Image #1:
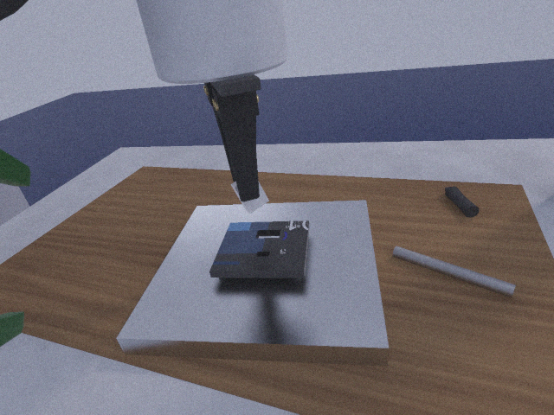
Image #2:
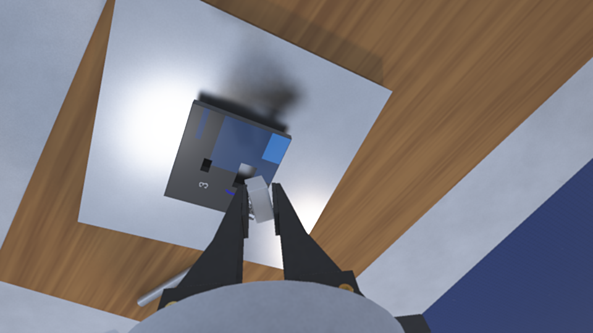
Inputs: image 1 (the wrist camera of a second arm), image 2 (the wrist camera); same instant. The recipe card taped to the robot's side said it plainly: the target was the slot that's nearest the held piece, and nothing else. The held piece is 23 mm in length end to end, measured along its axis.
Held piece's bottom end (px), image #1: (257, 205)
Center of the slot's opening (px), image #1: (268, 233)
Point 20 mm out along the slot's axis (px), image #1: (264, 211)
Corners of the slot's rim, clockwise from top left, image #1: (257, 230), (280, 229), (278, 237), (255, 238)
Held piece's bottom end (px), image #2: (256, 192)
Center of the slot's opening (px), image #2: (244, 177)
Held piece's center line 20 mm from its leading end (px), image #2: (261, 203)
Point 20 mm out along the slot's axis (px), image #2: (243, 196)
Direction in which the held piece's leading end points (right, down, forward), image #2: [-0.23, -0.20, 0.95]
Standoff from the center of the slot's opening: 2.12 cm
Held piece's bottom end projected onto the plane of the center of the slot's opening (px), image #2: (256, 172)
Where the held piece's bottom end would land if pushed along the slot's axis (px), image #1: (261, 229)
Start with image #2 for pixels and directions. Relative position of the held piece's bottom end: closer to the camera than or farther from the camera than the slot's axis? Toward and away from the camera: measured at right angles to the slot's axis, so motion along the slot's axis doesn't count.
Closer
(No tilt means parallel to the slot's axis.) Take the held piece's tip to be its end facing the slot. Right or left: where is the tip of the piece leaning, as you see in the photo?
left
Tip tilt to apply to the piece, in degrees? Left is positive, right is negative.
-5.4°
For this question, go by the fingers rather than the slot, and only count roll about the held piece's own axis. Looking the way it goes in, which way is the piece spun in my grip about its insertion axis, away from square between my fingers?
Counterclockwise
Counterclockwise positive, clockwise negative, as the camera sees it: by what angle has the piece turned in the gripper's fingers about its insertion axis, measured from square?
10.2°
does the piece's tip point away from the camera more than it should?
yes
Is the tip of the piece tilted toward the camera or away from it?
away
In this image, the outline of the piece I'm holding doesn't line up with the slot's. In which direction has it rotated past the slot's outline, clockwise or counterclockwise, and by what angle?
Counterclockwise, 34.1°.
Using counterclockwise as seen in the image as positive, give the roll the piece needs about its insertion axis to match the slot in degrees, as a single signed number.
-34.1
